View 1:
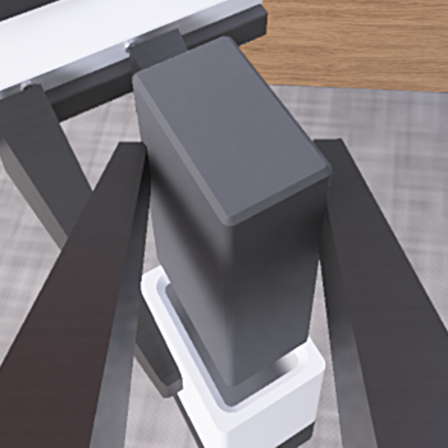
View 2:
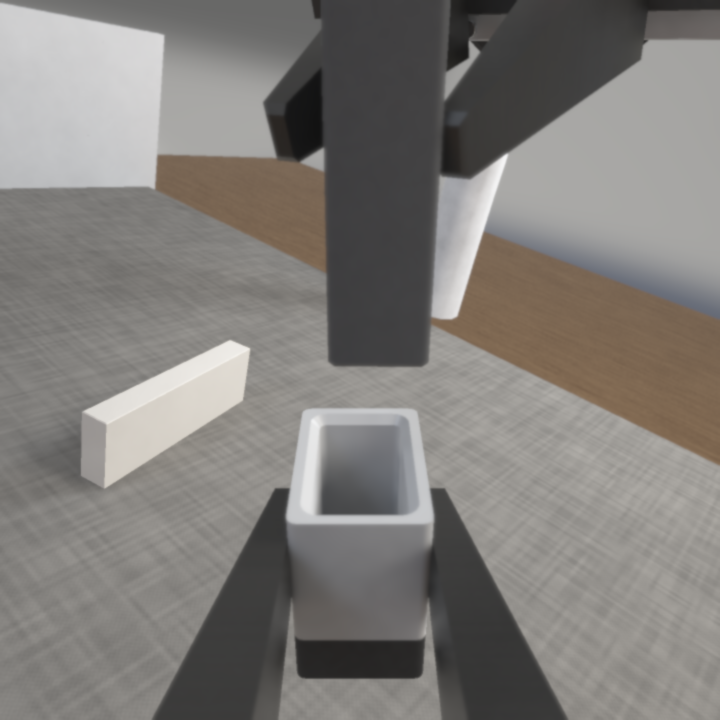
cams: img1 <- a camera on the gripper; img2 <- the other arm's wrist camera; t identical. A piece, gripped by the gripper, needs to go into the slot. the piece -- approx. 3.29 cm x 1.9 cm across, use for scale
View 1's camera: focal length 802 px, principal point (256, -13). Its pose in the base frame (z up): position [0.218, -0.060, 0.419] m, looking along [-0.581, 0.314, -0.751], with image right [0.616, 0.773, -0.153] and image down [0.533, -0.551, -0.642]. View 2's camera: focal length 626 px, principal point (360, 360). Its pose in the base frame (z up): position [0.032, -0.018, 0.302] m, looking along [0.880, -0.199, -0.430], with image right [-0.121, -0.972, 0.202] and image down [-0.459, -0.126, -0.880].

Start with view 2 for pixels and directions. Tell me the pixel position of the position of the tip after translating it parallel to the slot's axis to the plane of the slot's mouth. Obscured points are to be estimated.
(375, 441)
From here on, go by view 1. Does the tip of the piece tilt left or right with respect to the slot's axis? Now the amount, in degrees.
0°
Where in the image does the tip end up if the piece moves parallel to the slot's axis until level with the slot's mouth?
(230, 351)
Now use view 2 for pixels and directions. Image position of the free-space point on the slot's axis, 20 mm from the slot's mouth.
(360, 378)
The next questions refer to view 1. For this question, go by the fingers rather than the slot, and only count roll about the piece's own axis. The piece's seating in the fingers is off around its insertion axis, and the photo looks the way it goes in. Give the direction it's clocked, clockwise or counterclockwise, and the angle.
counterclockwise, 29°
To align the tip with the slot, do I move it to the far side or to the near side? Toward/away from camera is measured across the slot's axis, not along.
Far side
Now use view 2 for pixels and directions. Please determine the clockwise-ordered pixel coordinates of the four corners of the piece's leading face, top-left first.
(338, 306), (411, 306), (423, 366), (333, 366)
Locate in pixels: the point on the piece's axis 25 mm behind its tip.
(378, 215)
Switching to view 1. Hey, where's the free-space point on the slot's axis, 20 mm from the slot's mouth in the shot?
(229, 280)
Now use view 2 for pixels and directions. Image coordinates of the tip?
(376, 333)
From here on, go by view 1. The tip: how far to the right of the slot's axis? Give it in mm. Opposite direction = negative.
0.1
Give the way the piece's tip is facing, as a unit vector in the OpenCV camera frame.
[-0.02, 0.73, 0.69]
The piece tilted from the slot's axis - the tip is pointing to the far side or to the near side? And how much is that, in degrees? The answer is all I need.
Far side, 1°
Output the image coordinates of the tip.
(229, 296)
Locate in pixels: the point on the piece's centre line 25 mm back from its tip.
(229, 236)
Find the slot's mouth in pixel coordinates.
(229, 320)
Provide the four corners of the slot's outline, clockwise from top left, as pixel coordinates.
(161, 283), (230, 246), (302, 360), (228, 406)
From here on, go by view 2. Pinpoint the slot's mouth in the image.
(360, 458)
